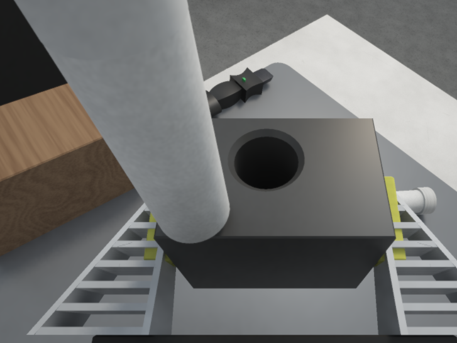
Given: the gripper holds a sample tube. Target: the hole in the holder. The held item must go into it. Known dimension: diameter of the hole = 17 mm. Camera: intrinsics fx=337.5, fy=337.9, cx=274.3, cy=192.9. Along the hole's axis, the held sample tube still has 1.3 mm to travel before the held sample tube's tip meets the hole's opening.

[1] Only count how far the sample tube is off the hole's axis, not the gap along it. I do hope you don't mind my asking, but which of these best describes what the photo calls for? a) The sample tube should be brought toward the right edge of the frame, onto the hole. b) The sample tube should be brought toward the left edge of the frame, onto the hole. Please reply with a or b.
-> a
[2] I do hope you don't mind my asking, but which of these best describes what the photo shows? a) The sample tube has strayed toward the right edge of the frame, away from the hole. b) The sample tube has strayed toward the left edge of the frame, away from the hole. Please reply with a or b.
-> b
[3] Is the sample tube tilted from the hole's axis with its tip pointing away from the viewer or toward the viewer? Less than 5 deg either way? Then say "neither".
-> neither
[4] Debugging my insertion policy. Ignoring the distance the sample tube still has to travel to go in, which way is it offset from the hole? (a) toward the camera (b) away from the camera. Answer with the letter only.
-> a
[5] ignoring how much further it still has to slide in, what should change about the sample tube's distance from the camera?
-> make it farther
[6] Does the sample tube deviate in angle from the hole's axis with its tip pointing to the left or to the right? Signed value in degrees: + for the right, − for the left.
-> -1
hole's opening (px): (266, 158)
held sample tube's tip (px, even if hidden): (194, 212)
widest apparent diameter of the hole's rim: 65 px
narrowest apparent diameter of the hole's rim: 53 px
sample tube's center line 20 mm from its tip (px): (173, 160)
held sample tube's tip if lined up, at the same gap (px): (266, 155)
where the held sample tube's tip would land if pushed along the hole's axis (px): (195, 214)
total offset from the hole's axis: 23.1 mm
